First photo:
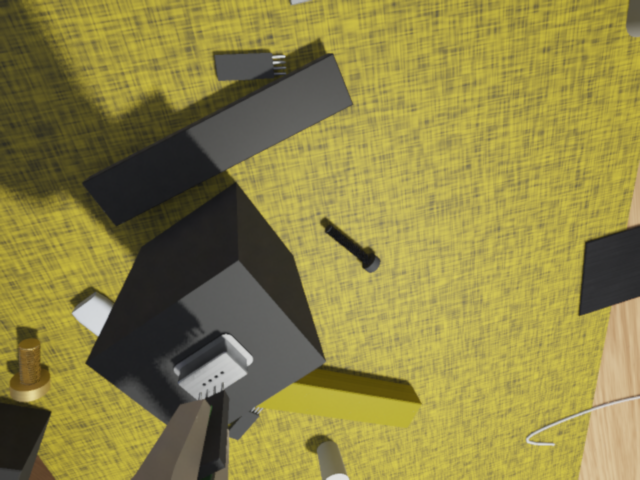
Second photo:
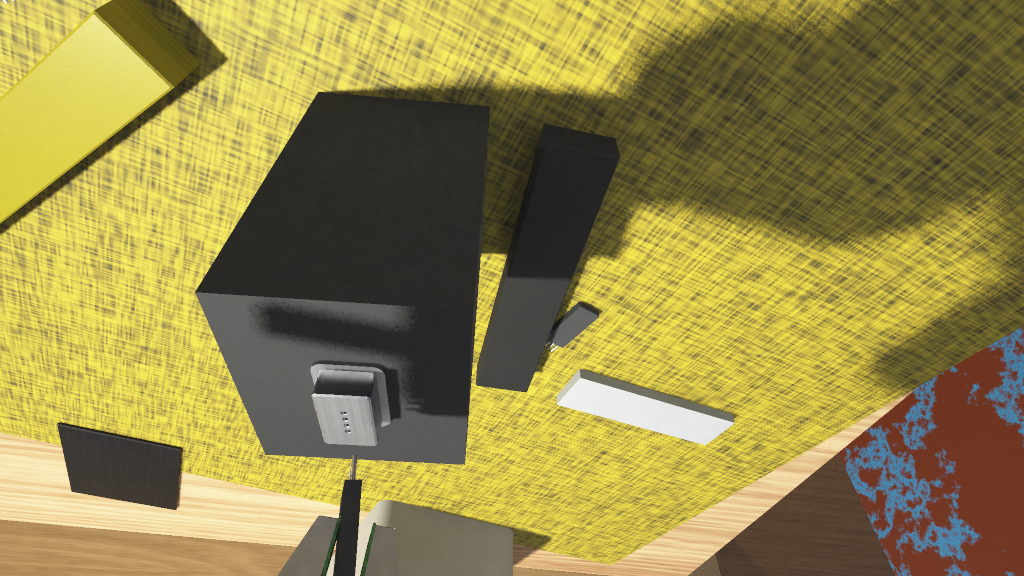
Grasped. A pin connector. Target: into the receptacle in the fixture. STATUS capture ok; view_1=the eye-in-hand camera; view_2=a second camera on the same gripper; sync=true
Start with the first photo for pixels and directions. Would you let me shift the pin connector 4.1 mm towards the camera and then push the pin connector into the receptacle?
No. That move goes the wrong way. Swing the pin connector's tail end 2 degrees right and 8 degrees away from the camera, pivoting on its tip. Twist it 12 degrees counterclockwise, as seen from its tail end. Shift the pin connector 4.1 mm away from the camera. Then push it straight in.
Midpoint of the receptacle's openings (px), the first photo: [213, 378]
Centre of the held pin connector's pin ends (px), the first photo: [211, 388]
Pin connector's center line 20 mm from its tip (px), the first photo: [205, 434]
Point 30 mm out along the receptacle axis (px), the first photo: [208, 456]
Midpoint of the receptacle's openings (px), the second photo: [345, 422]
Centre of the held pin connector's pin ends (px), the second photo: [353, 463]
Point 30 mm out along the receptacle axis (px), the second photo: [310, 558]
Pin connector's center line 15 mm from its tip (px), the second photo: [347, 532]
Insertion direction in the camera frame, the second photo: [0.01, -0.69, 0.73]
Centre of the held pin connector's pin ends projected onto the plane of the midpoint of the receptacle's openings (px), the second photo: [361, 429]
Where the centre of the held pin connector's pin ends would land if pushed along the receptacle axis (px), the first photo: [212, 369]
